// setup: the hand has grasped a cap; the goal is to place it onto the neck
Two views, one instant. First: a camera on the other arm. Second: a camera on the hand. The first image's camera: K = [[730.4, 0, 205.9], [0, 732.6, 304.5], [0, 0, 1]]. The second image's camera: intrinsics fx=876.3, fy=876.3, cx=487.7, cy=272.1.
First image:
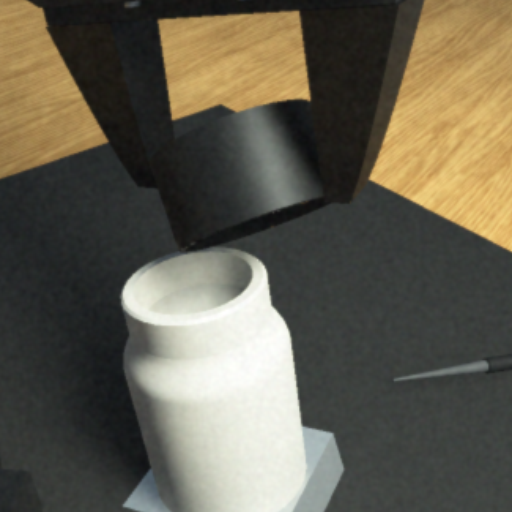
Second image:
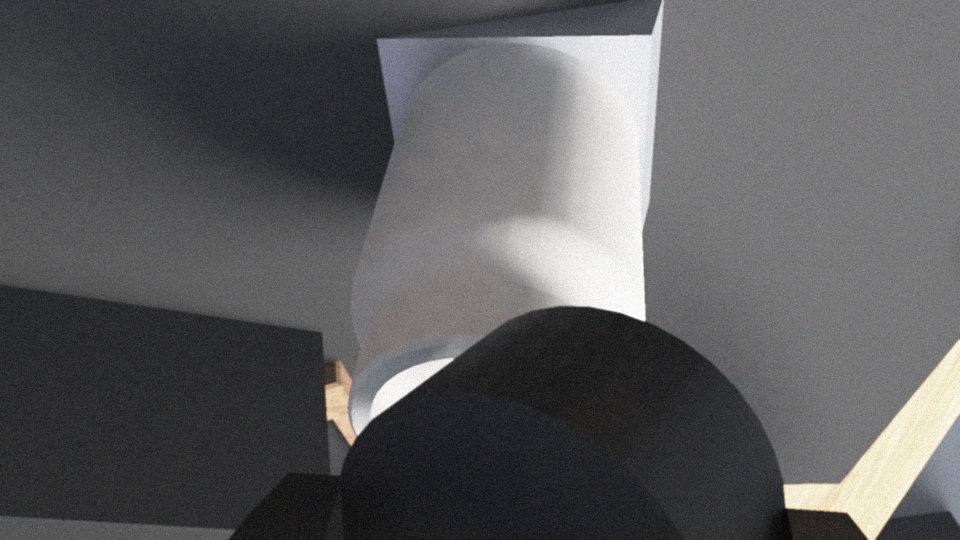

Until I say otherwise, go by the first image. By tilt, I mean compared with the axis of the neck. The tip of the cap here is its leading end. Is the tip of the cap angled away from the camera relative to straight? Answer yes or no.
no
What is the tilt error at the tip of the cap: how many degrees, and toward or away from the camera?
31° toward the camera
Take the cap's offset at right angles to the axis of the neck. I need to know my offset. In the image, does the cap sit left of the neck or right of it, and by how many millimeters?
Right of it, 23.9 mm
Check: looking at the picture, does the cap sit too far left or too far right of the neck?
Too far right
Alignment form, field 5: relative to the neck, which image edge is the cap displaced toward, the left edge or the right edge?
Right edge
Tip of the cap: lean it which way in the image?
Left
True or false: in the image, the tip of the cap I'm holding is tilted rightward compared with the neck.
True
